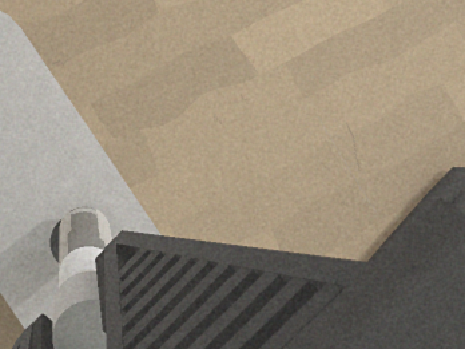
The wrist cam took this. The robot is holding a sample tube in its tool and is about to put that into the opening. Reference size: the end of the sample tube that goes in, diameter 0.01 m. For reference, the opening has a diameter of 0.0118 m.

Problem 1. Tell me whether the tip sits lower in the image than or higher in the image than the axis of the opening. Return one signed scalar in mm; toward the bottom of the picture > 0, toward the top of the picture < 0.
-2
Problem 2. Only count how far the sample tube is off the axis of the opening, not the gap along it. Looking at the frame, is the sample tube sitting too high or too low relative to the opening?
Too high
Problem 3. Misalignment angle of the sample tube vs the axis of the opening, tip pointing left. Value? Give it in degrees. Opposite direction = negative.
0
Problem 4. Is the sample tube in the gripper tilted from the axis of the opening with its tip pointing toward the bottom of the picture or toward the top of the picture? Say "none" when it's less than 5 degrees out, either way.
Up
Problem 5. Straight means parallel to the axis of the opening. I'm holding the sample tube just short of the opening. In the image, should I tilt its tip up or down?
Down
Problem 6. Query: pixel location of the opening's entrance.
(79, 242)
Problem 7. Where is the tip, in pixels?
(84, 229)
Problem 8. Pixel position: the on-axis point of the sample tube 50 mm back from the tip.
(93, 335)
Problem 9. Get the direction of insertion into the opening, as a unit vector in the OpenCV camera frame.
[-0.07, 0.06, 1.00]
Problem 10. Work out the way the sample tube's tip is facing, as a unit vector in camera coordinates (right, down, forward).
[-0.07, -0.28, 0.96]
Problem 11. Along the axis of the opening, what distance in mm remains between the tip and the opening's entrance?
Unclear from nearly end-on: about 2 to 22 mm. A side view would settle it.
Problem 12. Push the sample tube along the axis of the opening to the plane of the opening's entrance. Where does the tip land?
(83, 230)
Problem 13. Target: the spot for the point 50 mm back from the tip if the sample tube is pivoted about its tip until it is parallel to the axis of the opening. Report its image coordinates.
(95, 218)
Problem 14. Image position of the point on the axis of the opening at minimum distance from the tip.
(79, 241)
